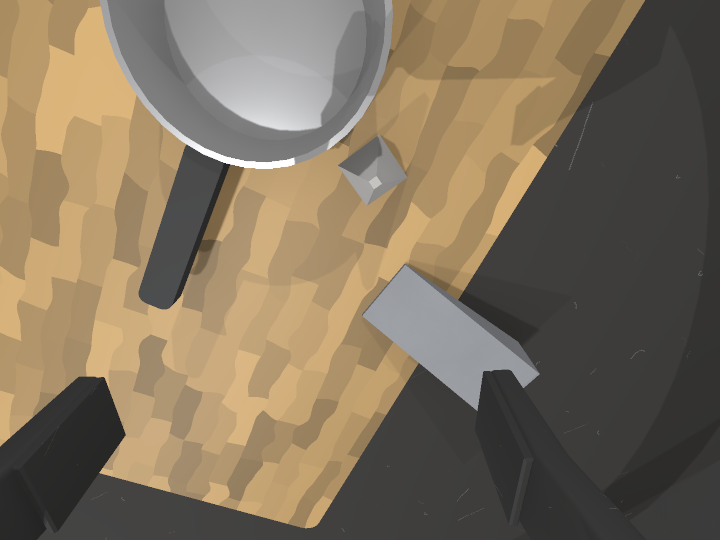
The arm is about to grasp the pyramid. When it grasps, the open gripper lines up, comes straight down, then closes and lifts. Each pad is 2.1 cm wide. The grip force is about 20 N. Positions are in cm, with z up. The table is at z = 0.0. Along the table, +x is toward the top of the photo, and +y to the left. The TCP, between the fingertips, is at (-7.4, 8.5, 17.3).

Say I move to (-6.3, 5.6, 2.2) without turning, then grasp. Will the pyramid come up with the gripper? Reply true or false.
false
